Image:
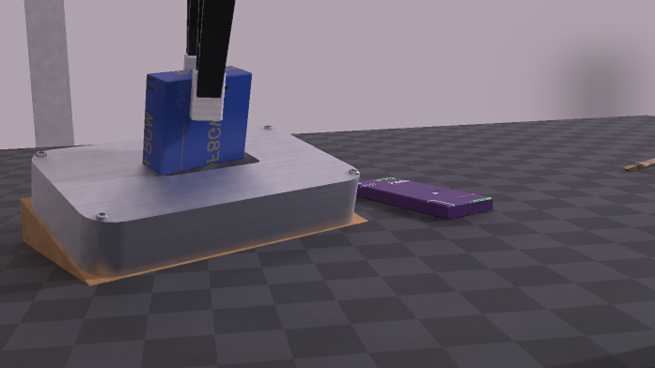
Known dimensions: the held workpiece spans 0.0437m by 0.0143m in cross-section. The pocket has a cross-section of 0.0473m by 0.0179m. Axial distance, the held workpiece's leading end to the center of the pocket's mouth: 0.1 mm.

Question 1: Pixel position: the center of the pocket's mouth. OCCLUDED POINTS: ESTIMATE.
[204, 161]

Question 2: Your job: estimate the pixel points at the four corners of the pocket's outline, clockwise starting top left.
[144, 161], [239, 148], [262, 162], [164, 176]

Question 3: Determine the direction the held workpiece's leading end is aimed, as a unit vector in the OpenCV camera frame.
[-0.09, 0.94, 0.32]

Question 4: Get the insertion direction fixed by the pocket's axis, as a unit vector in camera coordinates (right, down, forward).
[-0.09, 0.94, 0.32]

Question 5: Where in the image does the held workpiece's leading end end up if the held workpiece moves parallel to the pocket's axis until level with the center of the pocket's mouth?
[194, 161]

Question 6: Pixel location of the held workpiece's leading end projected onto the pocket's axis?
[204, 161]

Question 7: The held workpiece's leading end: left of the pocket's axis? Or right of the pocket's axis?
left

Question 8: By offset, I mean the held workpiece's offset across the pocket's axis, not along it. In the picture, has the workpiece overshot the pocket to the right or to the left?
It has overshot to the left.

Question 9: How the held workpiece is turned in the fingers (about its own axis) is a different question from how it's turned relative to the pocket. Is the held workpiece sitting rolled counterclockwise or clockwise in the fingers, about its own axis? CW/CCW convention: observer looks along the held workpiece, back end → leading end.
counterclockwise

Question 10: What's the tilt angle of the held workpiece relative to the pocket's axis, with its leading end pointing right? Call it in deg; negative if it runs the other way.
0

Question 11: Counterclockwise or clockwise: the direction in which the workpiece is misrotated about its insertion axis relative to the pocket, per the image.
counterclockwise
